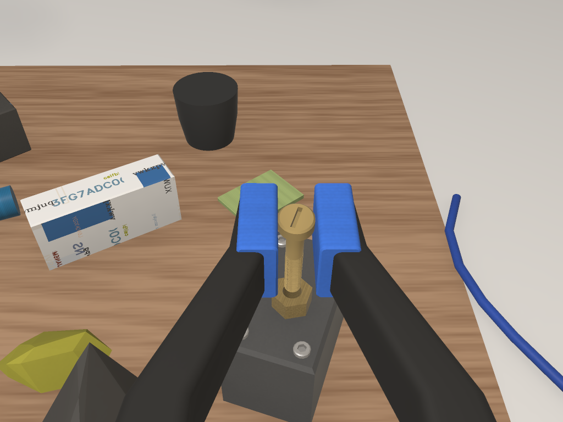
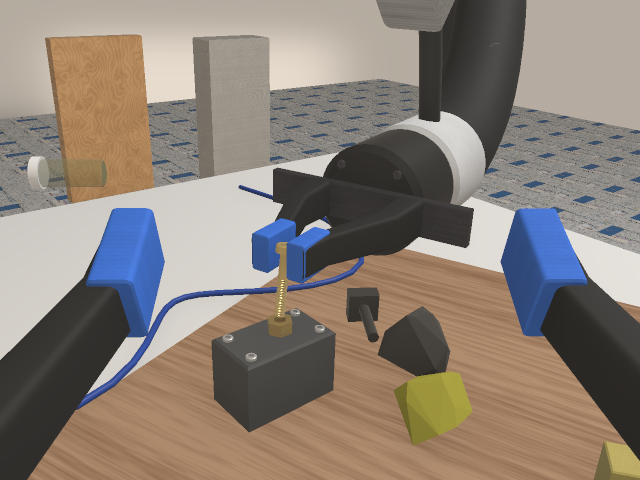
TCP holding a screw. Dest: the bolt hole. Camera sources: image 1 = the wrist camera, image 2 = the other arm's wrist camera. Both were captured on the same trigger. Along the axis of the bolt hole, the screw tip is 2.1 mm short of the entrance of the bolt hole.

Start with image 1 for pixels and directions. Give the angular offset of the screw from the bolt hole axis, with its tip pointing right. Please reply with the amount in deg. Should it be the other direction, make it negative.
-1
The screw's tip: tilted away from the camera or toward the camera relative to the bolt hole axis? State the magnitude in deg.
away, 10 degrees
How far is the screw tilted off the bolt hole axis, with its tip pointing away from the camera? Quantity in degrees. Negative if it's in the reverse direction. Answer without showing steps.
10
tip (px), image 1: (292, 285)
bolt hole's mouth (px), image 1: (292, 290)
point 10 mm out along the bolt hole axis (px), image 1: (292, 269)
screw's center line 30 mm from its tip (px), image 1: (295, 227)
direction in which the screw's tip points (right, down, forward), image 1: [-0.02, 0.60, 0.80]
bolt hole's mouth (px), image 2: (279, 319)
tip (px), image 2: (279, 315)
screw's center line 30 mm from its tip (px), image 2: (285, 254)
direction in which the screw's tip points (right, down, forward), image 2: [-0.11, 0.96, 0.25]
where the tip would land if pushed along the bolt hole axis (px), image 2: (279, 319)
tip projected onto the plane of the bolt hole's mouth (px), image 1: (292, 289)
